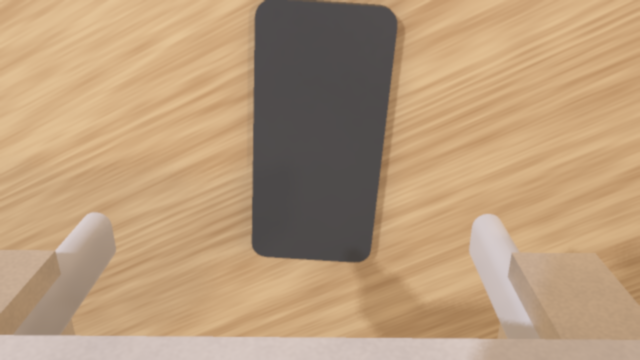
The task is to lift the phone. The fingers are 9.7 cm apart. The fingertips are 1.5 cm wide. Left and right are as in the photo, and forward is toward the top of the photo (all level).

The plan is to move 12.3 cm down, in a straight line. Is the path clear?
Yes

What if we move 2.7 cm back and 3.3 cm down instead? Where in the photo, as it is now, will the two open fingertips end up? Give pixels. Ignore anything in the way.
[161, 254] and [438, 256]

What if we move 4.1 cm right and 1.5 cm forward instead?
[261, 186] and [635, 187]

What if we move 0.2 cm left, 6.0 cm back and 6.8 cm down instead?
[189, 275] and [412, 276]

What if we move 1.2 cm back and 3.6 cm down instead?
[158, 213] and [440, 214]

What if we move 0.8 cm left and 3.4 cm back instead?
[105, 332] and [429, 335]

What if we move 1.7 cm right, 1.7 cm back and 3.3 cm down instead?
[206, 229] and [490, 231]

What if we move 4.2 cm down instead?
[158, 173] and [440, 174]
